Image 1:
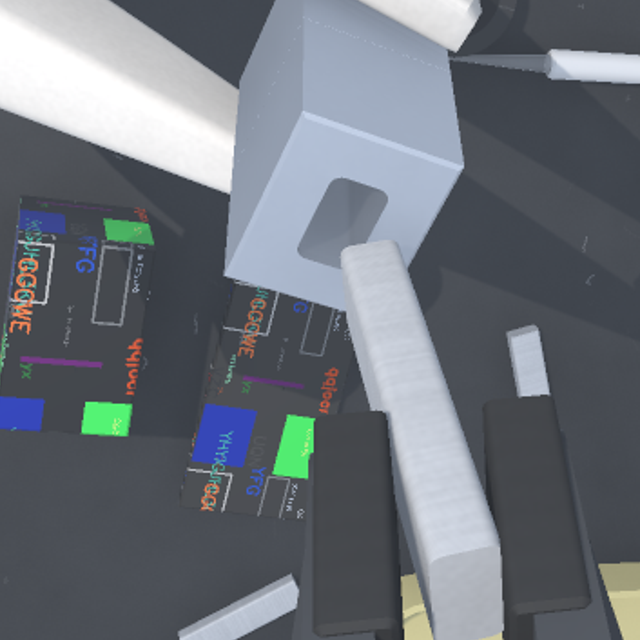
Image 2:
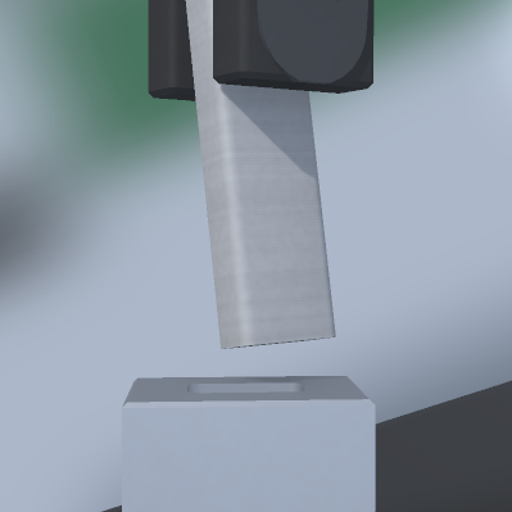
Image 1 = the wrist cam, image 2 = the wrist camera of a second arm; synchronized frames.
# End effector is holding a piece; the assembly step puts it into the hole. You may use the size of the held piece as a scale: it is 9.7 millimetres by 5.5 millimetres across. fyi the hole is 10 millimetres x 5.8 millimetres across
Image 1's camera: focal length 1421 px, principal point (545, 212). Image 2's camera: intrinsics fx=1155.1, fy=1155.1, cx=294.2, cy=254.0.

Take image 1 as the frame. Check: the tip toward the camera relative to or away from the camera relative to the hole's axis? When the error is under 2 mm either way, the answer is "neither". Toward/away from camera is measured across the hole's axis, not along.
away
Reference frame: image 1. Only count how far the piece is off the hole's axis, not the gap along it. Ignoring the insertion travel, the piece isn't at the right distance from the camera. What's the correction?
Bring it closer to the camera.
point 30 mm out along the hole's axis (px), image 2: (245, 36)
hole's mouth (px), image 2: (245, 387)
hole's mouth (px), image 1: (342, 224)
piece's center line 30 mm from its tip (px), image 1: (443, 516)
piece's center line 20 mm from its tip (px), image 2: (255, 123)
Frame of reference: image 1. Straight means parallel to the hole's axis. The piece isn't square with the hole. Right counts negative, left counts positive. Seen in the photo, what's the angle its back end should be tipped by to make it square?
9°
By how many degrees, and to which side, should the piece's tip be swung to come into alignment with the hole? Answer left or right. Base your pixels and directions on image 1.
9 degrees, right
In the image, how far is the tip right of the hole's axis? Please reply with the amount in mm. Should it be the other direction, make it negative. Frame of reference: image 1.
3
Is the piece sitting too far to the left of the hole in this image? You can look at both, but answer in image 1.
No
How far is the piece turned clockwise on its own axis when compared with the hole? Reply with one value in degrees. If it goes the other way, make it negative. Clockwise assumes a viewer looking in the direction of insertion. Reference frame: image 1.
-27
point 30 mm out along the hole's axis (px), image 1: (348, 461)
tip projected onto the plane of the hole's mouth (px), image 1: (371, 262)
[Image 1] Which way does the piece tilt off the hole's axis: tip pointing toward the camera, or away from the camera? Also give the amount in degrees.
away, 2 deg
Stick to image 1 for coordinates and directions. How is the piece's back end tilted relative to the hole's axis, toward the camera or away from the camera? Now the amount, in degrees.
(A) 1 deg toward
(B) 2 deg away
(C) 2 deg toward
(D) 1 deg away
C
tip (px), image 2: (278, 343)
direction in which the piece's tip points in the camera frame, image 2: [0.11, 0.99, -0.09]
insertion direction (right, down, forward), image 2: [0.00, 1.00, 0.02]
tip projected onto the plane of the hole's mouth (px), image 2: (278, 380)
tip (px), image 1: (372, 284)
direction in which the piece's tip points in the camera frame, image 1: [-0.28, -0.55, 0.79]
